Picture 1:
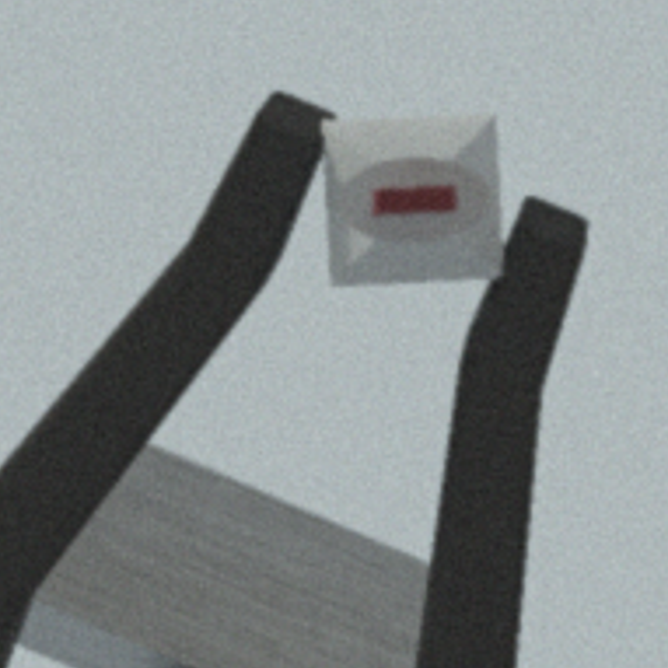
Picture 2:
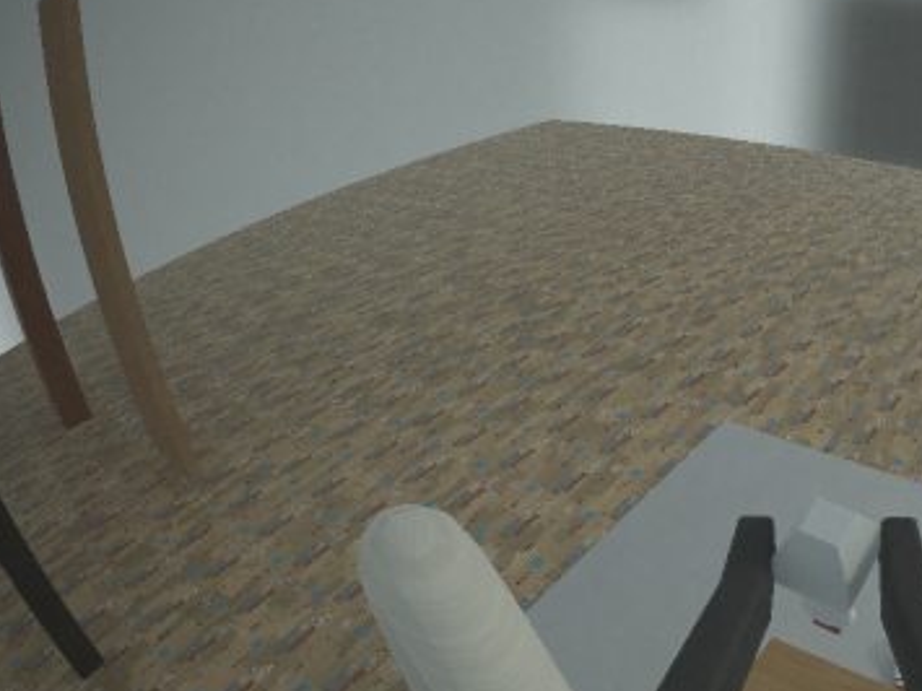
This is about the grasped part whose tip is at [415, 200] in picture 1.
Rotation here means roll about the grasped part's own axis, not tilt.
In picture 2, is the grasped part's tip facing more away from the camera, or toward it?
Away
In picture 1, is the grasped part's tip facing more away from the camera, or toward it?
Toward
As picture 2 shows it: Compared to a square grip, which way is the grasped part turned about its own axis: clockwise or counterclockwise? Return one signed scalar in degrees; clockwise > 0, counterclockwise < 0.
+25
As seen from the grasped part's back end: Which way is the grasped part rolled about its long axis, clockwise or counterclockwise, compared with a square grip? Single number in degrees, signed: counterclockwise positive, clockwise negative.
-25
